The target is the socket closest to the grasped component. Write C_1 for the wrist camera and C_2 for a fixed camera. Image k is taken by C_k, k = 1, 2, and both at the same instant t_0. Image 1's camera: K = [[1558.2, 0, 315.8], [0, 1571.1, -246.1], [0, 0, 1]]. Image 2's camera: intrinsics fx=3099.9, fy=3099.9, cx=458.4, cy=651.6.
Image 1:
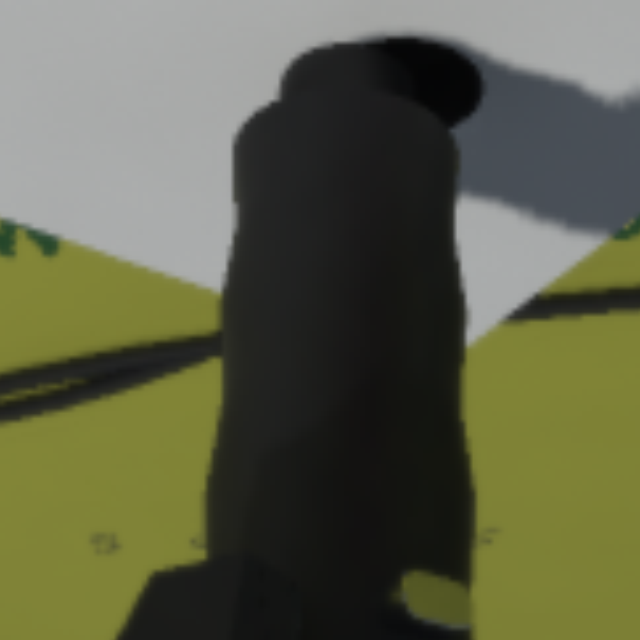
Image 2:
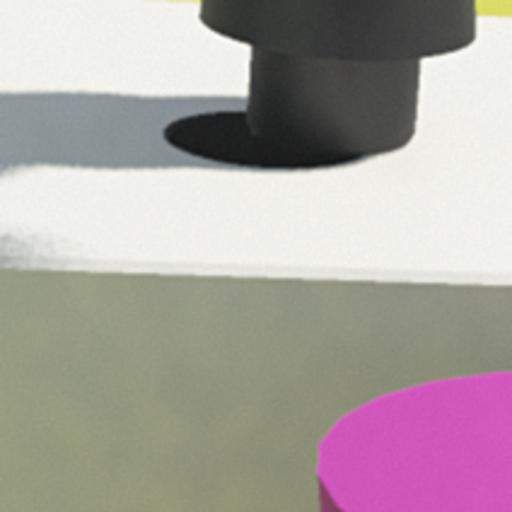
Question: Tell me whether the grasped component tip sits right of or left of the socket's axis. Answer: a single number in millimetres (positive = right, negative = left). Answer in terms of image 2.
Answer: 4.5
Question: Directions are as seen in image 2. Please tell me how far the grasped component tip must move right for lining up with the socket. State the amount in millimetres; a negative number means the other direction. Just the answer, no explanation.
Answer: -4.5
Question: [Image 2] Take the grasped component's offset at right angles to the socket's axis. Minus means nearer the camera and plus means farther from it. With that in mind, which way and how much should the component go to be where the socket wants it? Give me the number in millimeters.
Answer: -2.4 mm
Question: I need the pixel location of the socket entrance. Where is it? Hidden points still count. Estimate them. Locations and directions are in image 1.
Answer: [402, 89]
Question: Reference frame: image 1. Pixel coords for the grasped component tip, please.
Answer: [346, 84]
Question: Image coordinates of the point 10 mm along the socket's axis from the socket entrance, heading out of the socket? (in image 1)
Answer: [404, 185]
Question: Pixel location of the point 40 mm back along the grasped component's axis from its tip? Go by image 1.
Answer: [339, 547]
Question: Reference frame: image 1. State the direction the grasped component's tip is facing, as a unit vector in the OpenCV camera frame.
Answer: [0.03, -0.65, 0.76]
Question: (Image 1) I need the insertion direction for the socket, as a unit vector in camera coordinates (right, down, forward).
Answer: [0.03, -0.65, 0.76]
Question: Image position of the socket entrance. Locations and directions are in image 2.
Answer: [266, 139]
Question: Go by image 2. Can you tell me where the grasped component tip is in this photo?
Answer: [330, 132]
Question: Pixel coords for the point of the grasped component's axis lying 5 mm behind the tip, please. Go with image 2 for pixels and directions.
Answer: [335, 63]
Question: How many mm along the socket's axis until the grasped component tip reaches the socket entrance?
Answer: 0.2 mm
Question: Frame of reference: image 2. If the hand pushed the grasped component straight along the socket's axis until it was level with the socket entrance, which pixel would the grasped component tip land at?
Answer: [330, 134]
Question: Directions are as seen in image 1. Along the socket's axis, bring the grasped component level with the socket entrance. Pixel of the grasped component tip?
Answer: [346, 83]
